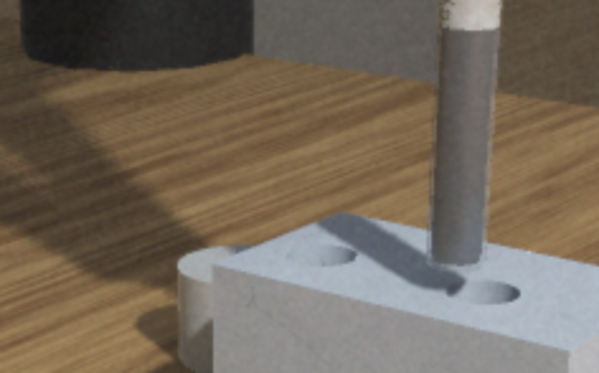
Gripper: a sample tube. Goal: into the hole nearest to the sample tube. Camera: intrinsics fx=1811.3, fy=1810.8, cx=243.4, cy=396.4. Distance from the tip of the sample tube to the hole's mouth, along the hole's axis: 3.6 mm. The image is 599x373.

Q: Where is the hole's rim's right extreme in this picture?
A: (520,293)
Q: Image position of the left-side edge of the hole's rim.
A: (445,291)
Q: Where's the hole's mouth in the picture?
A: (482,292)
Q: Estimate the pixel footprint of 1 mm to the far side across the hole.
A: 2.4
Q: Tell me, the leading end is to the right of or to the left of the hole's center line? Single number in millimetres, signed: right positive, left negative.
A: -4
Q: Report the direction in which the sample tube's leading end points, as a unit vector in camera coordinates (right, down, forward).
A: [-0.01, 0.94, 0.34]
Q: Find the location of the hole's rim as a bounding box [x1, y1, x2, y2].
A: [445, 280, 520, 304]
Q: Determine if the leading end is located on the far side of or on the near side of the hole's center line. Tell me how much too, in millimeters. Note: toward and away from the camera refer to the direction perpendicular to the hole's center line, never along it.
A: 0 mm
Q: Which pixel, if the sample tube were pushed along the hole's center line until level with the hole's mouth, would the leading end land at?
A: (454,290)
